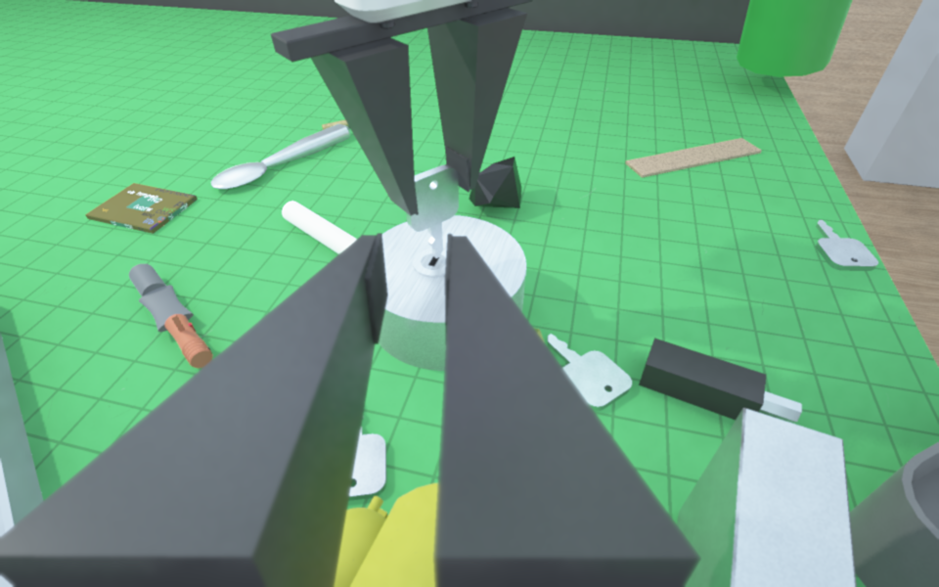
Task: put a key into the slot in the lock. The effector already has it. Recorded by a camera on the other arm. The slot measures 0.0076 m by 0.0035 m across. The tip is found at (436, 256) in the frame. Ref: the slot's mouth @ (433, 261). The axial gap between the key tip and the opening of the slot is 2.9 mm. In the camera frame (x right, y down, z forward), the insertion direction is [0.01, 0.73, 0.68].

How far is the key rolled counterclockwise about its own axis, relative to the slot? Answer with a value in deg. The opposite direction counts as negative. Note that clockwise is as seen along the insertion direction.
-34
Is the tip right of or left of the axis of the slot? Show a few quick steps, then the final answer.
Tip at (436, 256), slot at (433, 261)
Gap along the axis ≈ 2.9 mm
Pushed straight in, it lands at (436, 260)
Its miss has a component of 2.9 px right
Scale that way ≈ 2.03 px/mm
Offset = 2.9 / 2.03 = 1.4 mm
Answer: right
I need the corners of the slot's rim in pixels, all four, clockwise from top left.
(433, 256), (439, 257), (434, 266), (427, 265)
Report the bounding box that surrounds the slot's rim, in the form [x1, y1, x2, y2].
[427, 256, 439, 266]
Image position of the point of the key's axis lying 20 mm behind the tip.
(434, 222)
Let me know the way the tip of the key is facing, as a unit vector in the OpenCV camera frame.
[0.01, 0.73, 0.68]
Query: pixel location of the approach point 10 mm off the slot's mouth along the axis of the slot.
(432, 245)
